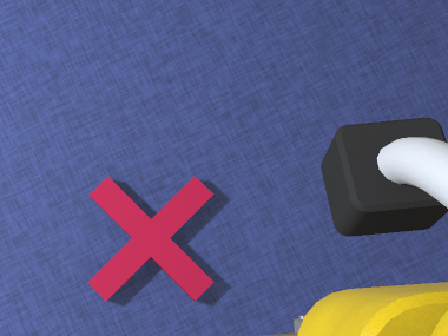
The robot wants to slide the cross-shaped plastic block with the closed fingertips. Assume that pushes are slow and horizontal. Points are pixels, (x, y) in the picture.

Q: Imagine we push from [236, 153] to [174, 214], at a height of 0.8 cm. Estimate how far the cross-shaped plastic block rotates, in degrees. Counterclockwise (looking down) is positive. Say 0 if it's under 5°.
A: 0
